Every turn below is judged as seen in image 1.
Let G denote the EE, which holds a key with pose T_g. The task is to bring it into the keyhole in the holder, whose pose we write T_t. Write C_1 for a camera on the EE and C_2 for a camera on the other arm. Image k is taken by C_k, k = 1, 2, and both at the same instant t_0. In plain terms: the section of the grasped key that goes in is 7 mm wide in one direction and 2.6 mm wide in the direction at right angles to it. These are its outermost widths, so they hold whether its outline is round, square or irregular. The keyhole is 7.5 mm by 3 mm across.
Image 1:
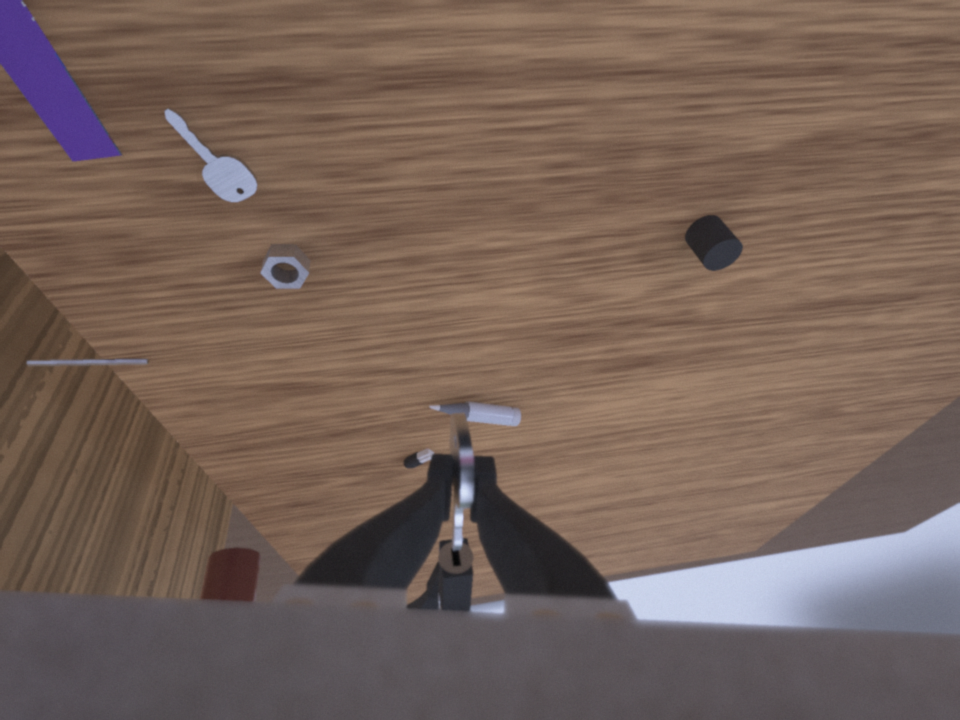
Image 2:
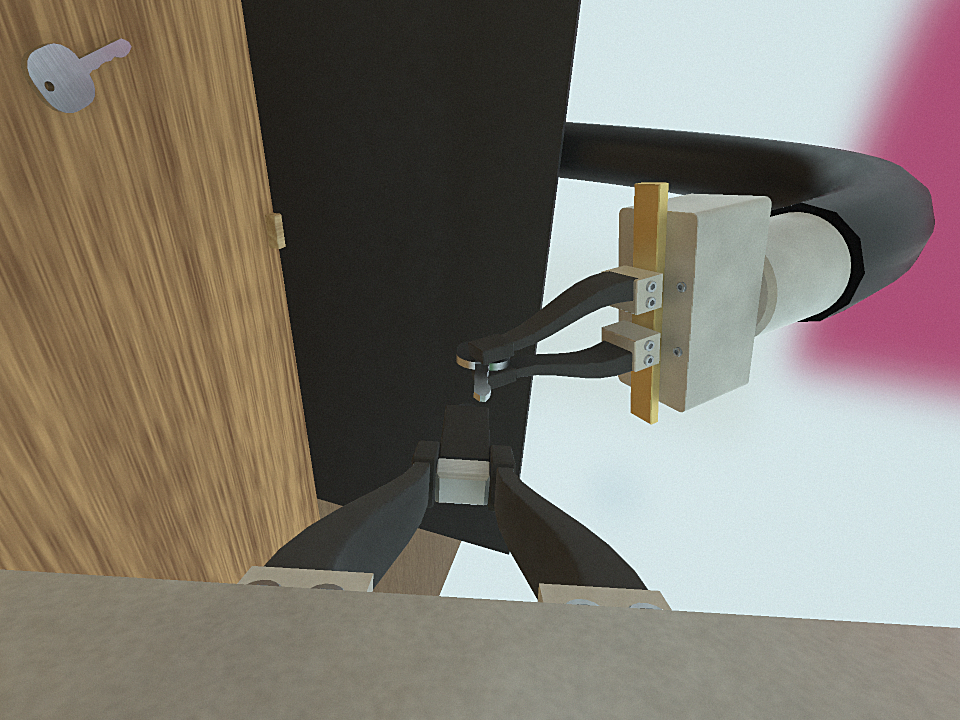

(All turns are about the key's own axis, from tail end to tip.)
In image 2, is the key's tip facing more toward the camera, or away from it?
toward
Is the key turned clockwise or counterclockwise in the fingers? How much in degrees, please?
counterclockwise, 10°
